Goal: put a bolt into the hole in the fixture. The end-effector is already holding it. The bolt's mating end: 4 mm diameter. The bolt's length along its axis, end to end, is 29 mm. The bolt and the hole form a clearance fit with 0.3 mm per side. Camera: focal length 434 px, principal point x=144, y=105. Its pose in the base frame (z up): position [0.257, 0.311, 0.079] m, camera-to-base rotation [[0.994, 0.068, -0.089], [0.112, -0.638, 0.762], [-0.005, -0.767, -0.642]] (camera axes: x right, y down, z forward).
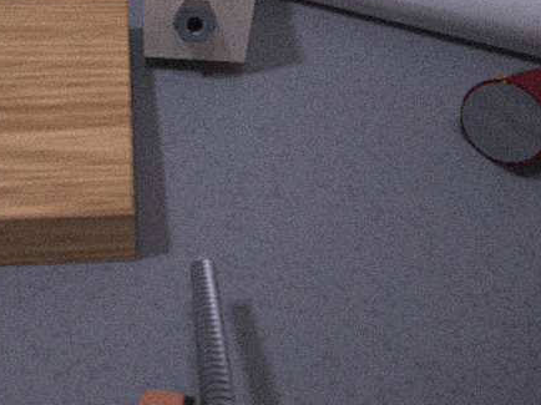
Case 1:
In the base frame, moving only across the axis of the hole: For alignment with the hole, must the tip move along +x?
No

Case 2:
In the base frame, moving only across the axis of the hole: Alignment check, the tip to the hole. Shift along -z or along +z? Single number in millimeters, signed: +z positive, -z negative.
2.4

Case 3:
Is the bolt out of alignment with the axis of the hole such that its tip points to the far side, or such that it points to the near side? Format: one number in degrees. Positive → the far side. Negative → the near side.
15

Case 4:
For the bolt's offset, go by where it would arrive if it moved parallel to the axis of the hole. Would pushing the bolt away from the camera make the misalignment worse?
Yes

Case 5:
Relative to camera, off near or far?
Far

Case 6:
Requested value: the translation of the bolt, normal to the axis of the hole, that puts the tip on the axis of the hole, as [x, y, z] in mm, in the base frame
[-3.0, 0.0, 2.4]

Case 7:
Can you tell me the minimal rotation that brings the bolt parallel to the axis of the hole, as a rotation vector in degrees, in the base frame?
[15, 0, -4]

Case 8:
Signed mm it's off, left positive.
-2.9 mm

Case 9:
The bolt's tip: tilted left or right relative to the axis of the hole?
Left

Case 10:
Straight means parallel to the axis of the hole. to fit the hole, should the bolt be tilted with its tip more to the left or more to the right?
right

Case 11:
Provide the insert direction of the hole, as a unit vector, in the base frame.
[0.00, 1.00, 0.00]
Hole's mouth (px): x=194, y=25
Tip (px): x=202, y=265
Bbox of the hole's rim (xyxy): [186, 18, 203, 33]
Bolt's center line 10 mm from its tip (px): x=208, y=322
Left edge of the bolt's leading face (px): x=189, y=265
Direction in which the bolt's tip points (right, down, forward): [0.04, -0.42, 0.91]
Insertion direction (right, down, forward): [0.11, -0.64, 0.76]
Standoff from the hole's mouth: 70.0 mm
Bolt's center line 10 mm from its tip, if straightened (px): x=201, y=332
